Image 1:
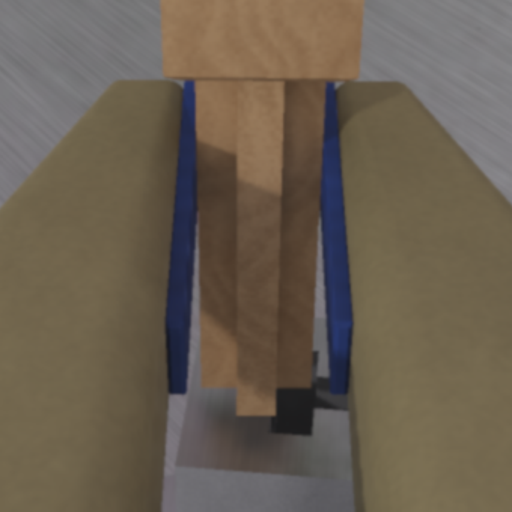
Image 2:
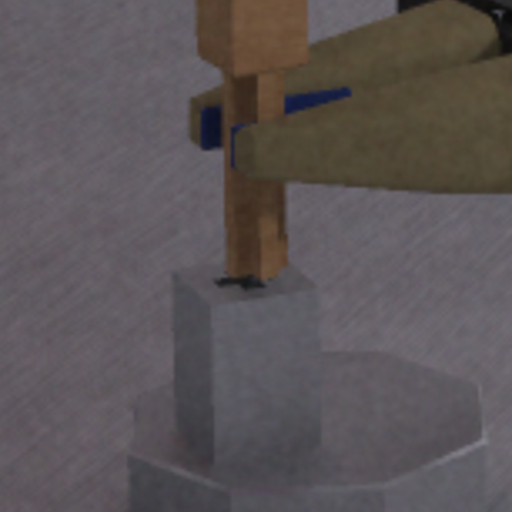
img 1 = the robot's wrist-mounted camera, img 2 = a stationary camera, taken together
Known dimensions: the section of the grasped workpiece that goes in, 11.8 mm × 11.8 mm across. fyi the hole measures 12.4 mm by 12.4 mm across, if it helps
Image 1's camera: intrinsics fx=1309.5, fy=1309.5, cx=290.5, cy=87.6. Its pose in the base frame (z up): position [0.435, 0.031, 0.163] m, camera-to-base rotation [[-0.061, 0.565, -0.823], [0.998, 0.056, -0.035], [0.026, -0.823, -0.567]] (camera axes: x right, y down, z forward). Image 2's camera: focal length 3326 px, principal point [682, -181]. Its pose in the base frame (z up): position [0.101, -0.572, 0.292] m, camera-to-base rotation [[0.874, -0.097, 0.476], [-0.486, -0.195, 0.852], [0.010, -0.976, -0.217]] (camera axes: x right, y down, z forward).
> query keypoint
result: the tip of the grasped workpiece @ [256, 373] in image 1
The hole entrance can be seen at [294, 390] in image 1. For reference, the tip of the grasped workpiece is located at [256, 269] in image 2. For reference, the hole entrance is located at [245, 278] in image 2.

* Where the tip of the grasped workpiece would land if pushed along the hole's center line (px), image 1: [255, 394]
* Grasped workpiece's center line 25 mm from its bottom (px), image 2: [254, 151]
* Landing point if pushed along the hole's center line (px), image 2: [257, 284]
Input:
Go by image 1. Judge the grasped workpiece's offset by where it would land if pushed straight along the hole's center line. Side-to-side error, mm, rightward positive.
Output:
-4.2 mm
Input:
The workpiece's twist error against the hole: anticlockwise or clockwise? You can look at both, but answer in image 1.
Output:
The twist error is anticlockwise.
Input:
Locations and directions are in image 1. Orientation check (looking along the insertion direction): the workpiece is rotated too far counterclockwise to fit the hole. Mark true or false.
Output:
True
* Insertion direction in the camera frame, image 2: [-0.01, 0.98, 0.22]
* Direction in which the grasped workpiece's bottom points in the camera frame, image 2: [-0.01, 0.98, 0.22]
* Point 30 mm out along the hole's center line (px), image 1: [302, 177]
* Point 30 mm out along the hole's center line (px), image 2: [242, 137]
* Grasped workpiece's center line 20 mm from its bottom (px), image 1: [258, 233]
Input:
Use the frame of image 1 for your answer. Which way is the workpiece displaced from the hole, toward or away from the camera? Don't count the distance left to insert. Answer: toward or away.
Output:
toward
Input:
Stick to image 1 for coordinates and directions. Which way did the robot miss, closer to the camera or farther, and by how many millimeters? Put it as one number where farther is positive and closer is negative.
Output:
-0.7 mm
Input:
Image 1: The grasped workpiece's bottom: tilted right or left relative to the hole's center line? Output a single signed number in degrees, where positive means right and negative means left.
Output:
0.0
